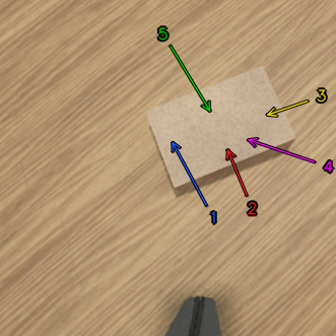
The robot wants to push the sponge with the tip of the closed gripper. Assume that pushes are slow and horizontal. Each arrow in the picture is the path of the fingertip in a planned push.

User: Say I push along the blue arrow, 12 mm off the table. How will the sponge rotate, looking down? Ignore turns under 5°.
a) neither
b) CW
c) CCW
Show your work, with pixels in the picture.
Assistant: The push goes from (206, 205) to (172, 142).
In the picture, it goes mostly up.
The center of mass is at (220, 129).
The push's line passes left of the center of mass.
Pushing up, left of the center of mass, turns it clockwise.
Answer: b
